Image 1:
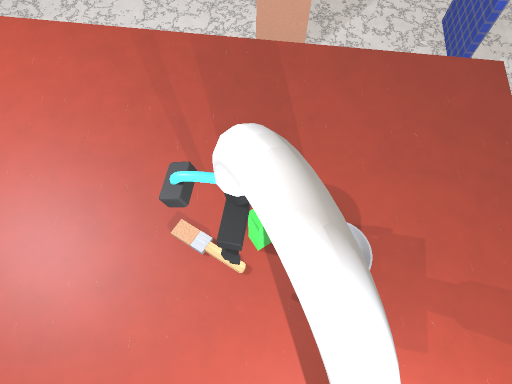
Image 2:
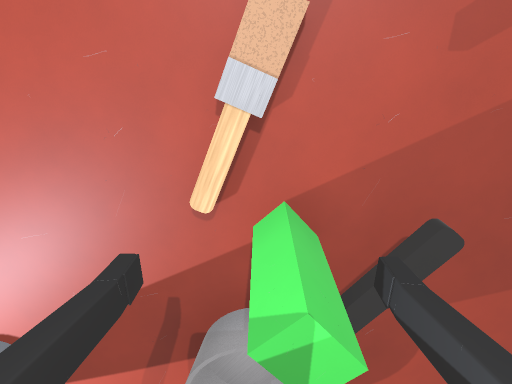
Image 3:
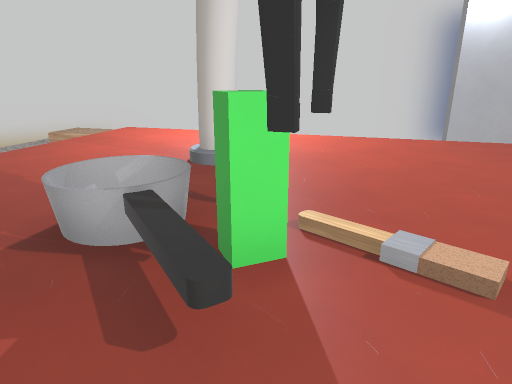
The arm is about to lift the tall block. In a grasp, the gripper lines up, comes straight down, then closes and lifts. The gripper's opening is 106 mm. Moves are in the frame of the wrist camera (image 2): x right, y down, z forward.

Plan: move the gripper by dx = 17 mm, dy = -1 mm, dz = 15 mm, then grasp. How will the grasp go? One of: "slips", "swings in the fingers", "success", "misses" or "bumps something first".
slips
